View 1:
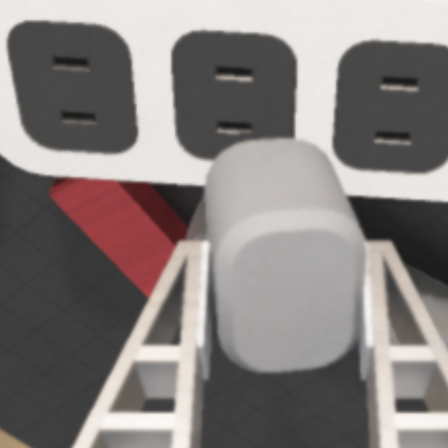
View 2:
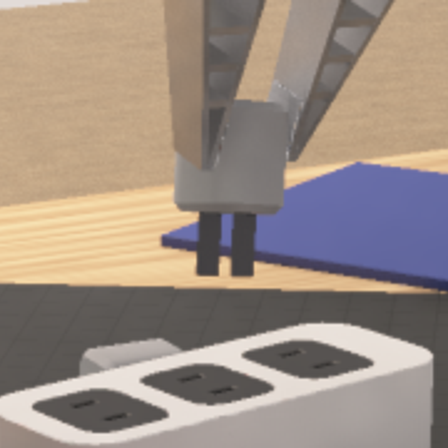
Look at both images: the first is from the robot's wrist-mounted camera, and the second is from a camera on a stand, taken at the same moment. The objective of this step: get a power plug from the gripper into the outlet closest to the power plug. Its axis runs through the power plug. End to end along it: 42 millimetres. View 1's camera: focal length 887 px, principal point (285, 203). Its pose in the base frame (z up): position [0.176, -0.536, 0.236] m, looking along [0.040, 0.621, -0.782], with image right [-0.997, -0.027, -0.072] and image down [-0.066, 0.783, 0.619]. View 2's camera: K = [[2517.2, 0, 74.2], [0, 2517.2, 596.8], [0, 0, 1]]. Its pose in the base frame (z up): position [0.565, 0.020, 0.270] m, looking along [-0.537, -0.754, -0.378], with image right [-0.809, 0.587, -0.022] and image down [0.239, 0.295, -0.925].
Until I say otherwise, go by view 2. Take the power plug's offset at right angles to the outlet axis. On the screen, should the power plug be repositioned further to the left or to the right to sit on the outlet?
It should be repositioned further to the left.
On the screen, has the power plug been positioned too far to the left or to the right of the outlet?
It has been positioned too far to the right.
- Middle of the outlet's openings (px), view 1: (234, 101)
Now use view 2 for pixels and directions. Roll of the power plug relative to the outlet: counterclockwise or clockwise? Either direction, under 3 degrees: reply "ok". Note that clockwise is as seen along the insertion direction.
ok
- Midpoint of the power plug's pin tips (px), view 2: (224, 276)
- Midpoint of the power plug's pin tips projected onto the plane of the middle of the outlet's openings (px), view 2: (224, 375)
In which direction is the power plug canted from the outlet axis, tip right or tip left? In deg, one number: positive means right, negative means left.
-3
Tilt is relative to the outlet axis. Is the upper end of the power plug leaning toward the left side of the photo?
No
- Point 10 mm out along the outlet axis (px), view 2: (206, 344)
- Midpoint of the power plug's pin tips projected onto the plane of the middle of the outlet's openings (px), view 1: (270, 93)
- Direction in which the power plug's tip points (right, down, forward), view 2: [-0.05, 0.99, 0.12]
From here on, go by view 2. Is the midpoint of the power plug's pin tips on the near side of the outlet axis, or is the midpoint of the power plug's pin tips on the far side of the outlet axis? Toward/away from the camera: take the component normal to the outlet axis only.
Far side
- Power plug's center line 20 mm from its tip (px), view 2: (228, 193)
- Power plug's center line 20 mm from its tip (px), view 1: (273, 223)
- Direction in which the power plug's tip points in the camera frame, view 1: [-0.14, -0.47, 0.87]
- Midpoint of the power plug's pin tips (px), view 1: (258, 167)
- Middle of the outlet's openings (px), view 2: (207, 383)
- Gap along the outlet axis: 0.025 m
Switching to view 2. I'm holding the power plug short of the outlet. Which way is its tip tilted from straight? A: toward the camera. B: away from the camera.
A
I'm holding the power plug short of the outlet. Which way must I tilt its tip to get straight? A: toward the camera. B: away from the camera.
B
